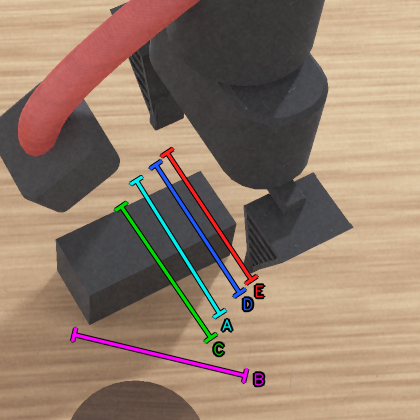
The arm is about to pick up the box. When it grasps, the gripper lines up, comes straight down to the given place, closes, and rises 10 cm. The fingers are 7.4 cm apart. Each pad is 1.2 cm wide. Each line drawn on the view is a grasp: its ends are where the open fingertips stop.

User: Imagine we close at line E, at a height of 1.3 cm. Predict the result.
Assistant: It's held firmly, and lifts cleanly.
